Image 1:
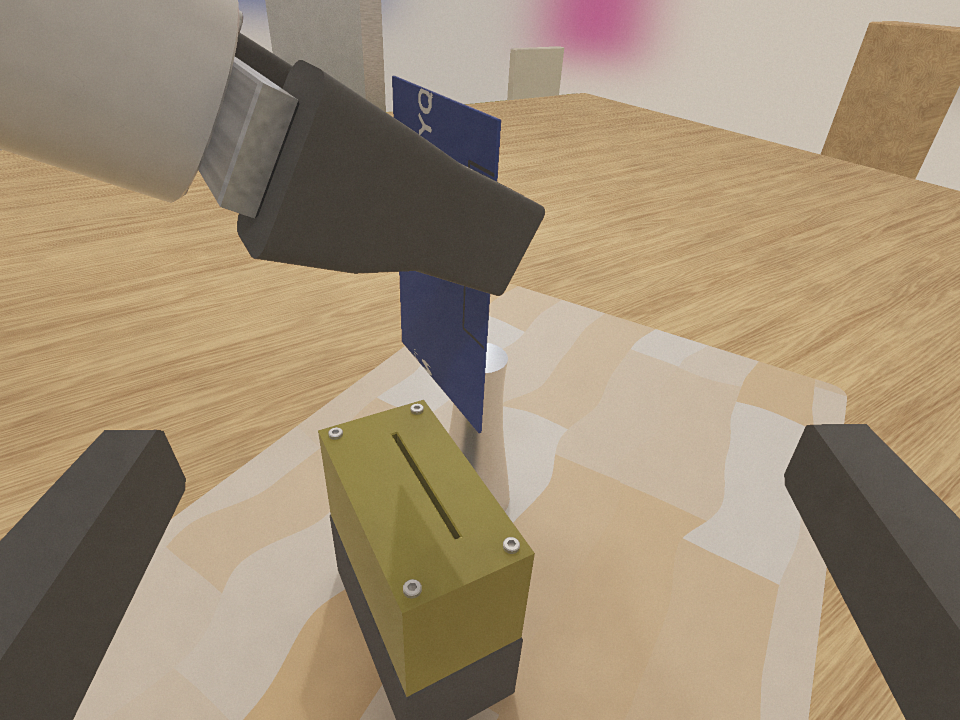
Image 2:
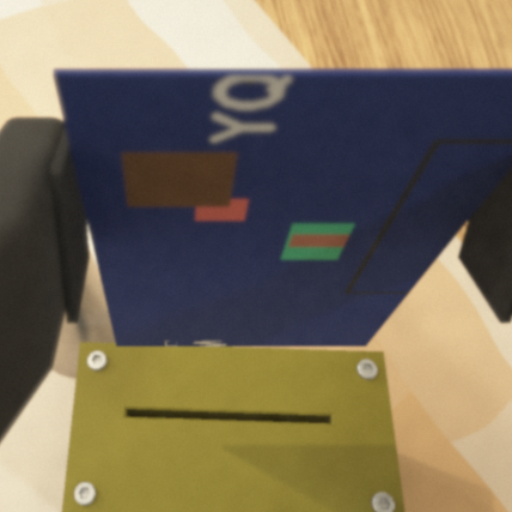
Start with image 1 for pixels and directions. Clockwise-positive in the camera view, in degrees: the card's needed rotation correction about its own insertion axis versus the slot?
2°
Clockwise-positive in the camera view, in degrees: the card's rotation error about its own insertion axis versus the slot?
-2°
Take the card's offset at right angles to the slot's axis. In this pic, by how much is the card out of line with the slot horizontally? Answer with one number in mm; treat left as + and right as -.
-5.1 mm
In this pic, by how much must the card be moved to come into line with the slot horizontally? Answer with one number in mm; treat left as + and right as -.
+5.1 mm
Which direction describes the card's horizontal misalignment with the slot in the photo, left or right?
Right
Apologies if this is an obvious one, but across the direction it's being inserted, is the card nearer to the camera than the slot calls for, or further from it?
further
